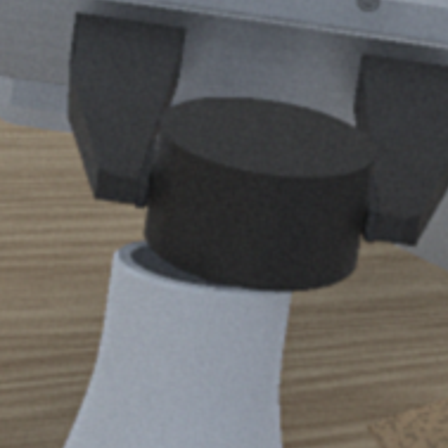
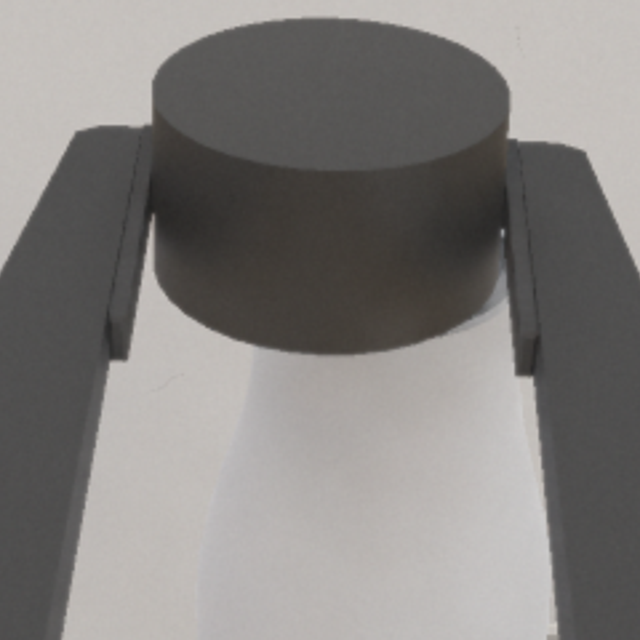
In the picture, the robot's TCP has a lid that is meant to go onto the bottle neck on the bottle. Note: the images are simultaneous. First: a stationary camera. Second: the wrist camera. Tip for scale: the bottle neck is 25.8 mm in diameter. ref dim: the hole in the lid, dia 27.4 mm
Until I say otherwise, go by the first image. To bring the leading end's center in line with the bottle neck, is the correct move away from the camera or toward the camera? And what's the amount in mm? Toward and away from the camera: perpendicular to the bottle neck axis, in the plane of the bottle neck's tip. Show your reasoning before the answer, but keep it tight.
The first image: leading end at [250, 247], bottle neck at [203, 264]
The second image: leading end at [325, 262], bottle neck at [392, 246]
Let g be the gap along the axis, d the offset away from the first image's camera, and s the offset to the right in the first image
s ≈ 6.2 mm
In the first image it looks 3.5 mm out along the axis: 0.96 g + 0.27 d = 3.5
In the second image it looks -1.8 mm out along the axis: 0.8 g - 0.6 d - 0.02 s = -1.8
Solving: g = 2.1 mm, d = 5.6 mm
=> toward, 5.6 mm
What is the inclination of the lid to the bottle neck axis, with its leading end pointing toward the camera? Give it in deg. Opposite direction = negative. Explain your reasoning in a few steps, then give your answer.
Leading end at [250, 247]
10 mm back along its center line: [260, 183]
If it were straight, that would be at [260, 180]
The difference has a component of 2.1 px toward the camera
At about 1.65 px/mm, that's 2.1 / 1.65 = 1.3 mm
Its top leans asin(1.3 / 10) = 7° that way, so its leading end points away from the camera
=> -7
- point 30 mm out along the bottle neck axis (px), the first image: [233, 60]
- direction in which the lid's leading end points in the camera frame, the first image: [-0.13, 0.93, 0.34]
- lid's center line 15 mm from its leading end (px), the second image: [330, 112]
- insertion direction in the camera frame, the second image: [-0.03, 0.86, 0.51]
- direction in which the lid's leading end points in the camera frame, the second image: [-0.03, 0.92, 0.39]
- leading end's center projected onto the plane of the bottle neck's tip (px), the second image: [325, 280]
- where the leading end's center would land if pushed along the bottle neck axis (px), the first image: [248, 260]
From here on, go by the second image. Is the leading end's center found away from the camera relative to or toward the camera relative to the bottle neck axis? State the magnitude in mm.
toward, 5.6 mm
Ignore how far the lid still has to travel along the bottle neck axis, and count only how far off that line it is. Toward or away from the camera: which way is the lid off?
Toward the camera
